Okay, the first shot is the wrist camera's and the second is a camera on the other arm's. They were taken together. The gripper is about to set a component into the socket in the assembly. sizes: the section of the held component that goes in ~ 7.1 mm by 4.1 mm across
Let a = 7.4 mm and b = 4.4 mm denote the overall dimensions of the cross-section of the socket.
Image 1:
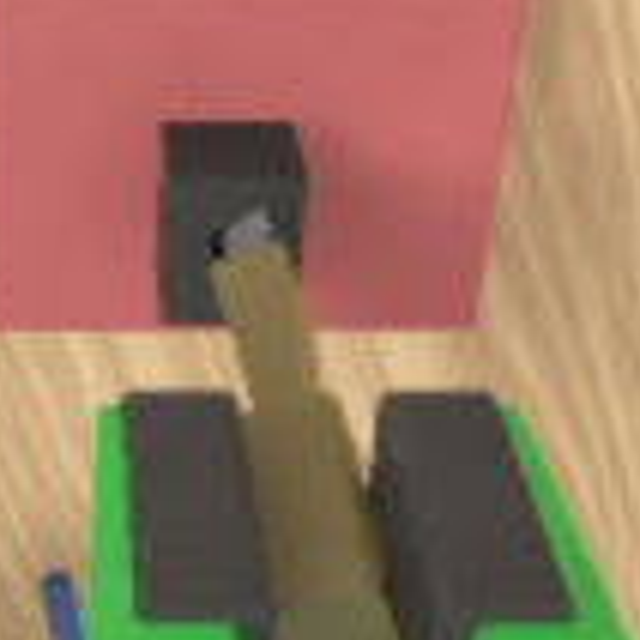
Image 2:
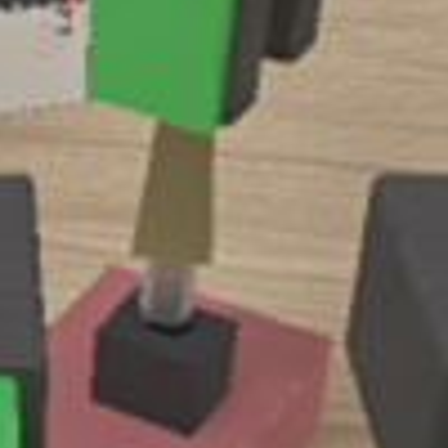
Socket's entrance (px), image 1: (233, 254)
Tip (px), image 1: (251, 244)
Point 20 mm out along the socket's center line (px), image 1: (254, 363)
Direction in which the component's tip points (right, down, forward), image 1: [0.00, -0.57, 0.82]
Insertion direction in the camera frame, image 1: [0.00, -0.57, 0.82]
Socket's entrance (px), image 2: (167, 325)
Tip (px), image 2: (165, 316)
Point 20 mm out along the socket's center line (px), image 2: (180, 200)
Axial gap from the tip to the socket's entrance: 0.2 mm
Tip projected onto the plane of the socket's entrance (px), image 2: (165, 317)
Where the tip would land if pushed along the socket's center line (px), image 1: (251, 243)
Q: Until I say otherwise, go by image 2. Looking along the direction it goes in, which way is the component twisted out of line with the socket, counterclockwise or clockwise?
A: It's twisted 21° counterclockwise out of line.
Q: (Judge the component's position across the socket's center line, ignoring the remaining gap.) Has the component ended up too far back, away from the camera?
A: Yes
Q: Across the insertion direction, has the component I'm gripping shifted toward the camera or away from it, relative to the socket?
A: It has shifted away from the camera.
